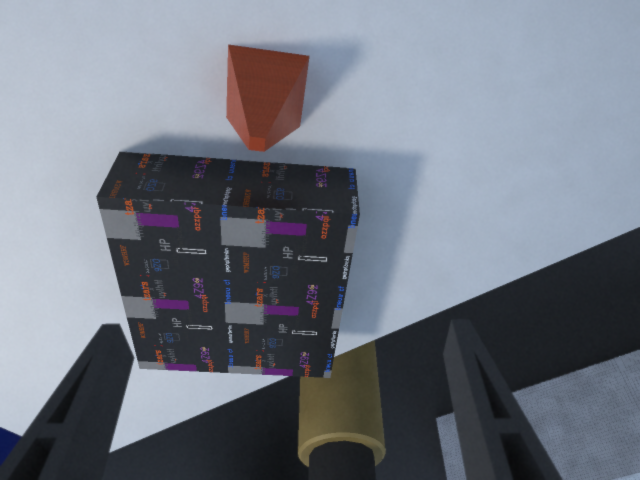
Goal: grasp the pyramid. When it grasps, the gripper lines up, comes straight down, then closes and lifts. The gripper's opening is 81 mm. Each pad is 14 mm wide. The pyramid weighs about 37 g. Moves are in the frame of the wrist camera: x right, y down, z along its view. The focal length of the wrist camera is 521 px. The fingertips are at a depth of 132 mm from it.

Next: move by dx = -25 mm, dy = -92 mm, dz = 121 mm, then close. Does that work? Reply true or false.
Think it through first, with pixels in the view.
Open fingertips: [168, 103] and [335, 100]
Their height above the table: 34 mm
Way in: clear.
The fingers overlap it by 23 mm from their tips.
Width at the pads: 21 mm
Once gripped, the pads press on it about 20° from head-on.
Weight: about 37 g
Center of mass: [263, 102], 7 mm horizontally from the middle of where it's gripped
The pads can hold that.
Answer: true

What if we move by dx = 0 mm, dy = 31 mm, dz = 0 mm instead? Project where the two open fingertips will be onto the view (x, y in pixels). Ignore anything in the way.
[127, 462] and [447, 459]

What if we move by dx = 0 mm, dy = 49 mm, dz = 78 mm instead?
[198, 426] and [399, 423]
